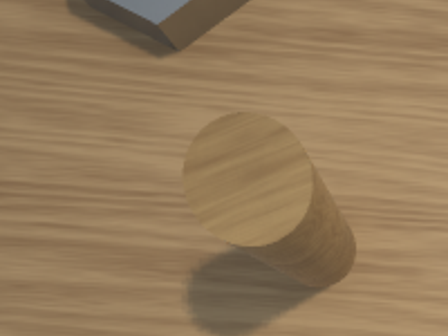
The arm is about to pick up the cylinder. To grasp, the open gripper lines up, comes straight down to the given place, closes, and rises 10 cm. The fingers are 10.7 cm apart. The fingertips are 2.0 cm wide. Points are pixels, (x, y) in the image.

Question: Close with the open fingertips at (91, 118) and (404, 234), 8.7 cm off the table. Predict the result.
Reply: It's held firmly, and lifts cleanly.
